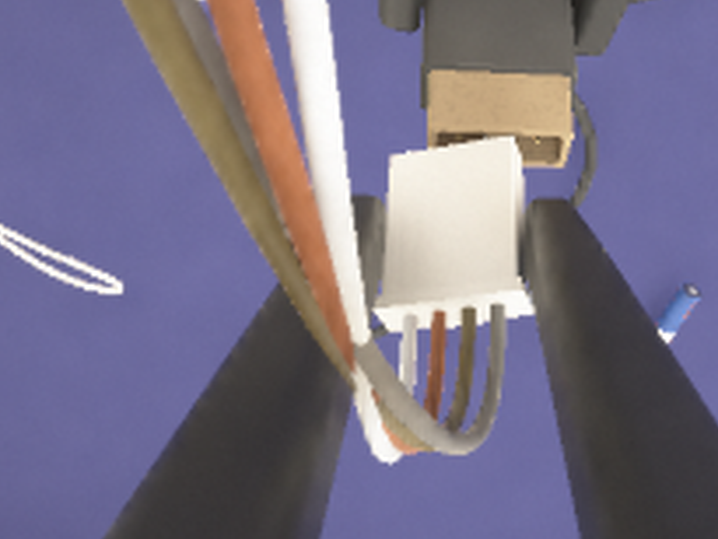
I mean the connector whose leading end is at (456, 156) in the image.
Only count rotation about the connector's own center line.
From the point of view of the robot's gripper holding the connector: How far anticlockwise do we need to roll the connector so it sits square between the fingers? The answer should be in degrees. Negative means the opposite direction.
-17
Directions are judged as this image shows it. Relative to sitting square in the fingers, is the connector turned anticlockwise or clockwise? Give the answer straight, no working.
Anticlockwise
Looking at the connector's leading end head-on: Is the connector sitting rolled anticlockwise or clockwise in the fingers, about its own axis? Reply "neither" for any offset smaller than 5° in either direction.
Clockwise
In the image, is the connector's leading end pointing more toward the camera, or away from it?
Away
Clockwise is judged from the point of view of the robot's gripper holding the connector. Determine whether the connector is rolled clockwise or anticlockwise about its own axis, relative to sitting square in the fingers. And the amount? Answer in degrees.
Anticlockwise, 17°
